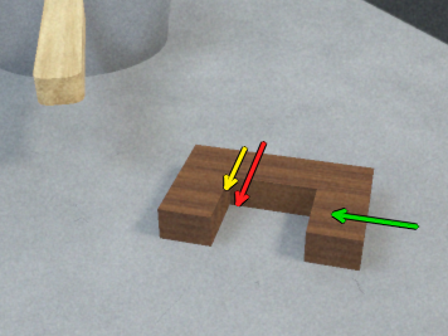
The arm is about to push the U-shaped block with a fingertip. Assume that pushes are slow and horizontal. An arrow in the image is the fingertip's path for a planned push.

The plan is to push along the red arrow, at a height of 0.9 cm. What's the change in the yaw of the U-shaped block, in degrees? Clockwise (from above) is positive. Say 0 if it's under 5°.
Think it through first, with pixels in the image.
The push goes from (263, 143) to (238, 203).
In the image, it goes mostly down.
The center of mass is at (272, 196).
The push's line passes left of the center of mass.
Pushing down, left of the center of mass, turns it counterclockwise.
Answer: -38
